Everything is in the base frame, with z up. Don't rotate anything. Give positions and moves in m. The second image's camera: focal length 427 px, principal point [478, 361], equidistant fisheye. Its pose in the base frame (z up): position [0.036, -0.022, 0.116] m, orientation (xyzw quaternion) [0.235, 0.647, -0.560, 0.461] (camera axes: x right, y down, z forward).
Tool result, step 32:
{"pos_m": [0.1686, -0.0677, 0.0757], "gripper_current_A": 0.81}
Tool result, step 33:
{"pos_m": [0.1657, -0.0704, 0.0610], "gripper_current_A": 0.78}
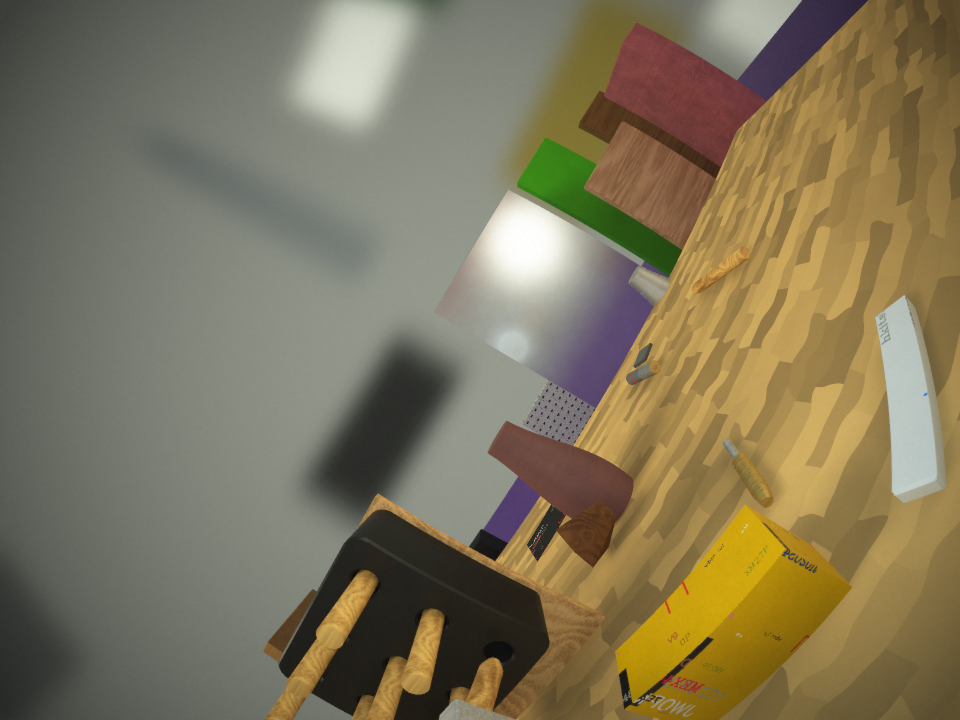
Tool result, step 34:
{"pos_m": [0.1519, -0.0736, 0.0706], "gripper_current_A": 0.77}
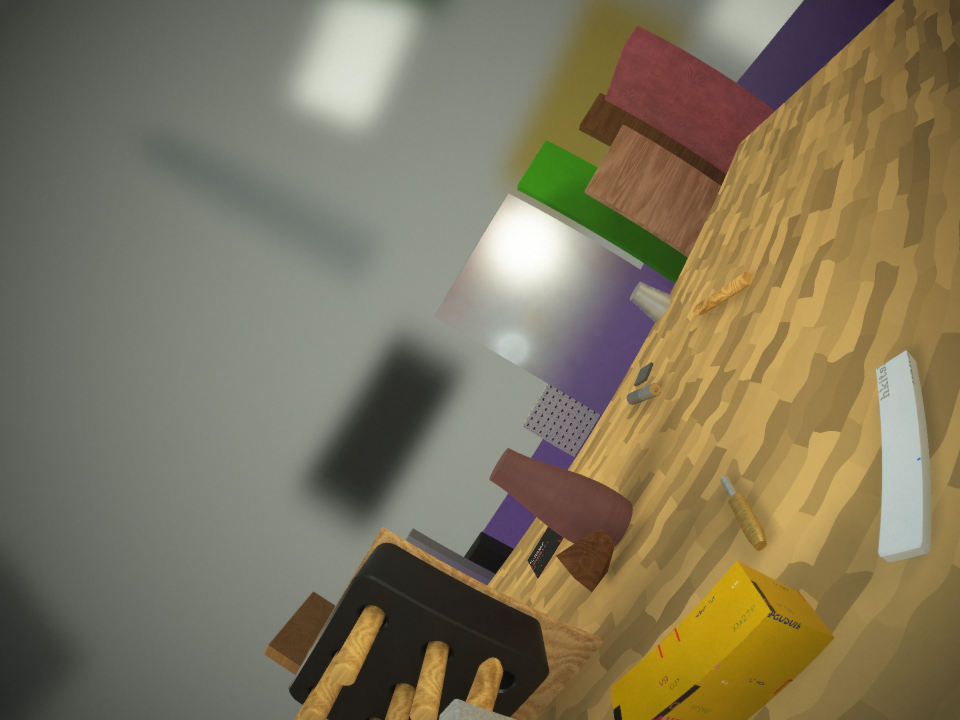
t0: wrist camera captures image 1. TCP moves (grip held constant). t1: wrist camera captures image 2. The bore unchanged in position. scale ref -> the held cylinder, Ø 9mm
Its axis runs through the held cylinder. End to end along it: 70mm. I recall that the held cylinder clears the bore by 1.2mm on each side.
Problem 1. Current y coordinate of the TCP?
-0.0736
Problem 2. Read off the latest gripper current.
0.77 A
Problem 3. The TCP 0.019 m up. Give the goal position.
[0.1519, -0.0736, 0.0896]
